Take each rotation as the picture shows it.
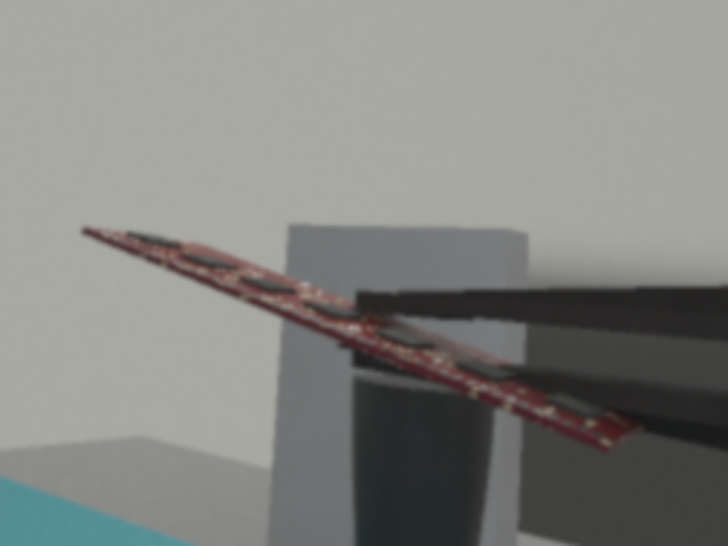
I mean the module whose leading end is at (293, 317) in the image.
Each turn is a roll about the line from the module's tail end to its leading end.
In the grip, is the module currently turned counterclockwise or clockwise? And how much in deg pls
Clockwise, 15.1°
